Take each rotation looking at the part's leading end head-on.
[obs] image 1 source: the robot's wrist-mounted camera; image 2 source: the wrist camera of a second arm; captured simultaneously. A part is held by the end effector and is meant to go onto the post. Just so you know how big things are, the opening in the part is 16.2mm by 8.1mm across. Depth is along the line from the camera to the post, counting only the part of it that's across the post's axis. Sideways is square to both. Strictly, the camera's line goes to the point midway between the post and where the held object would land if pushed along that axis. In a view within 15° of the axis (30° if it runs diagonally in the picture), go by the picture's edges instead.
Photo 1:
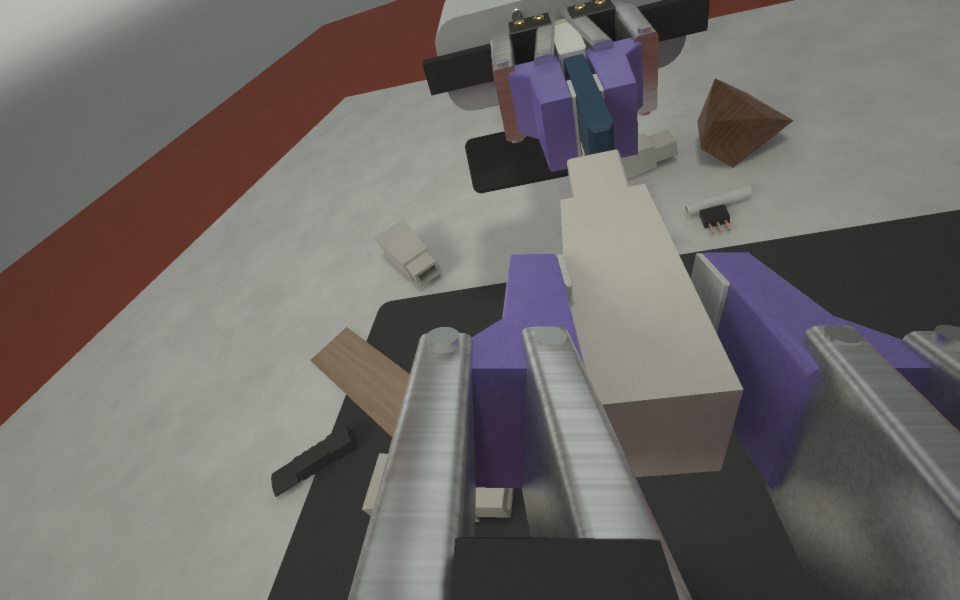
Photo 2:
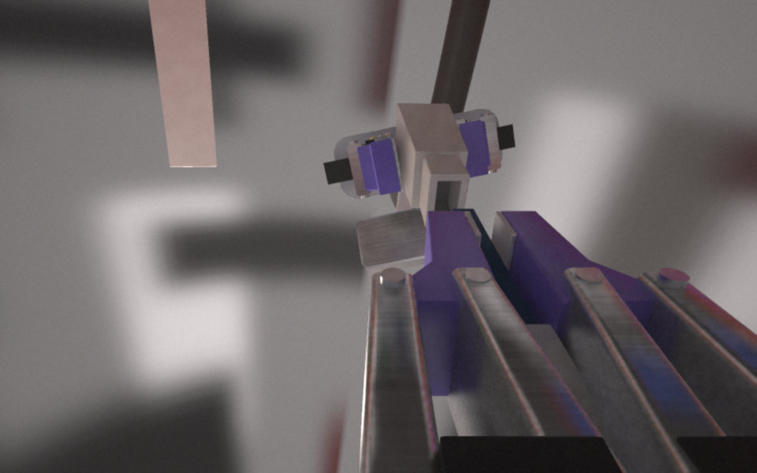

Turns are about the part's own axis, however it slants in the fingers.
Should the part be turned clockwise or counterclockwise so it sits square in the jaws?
Counterclockwise

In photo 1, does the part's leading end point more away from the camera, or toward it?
Away
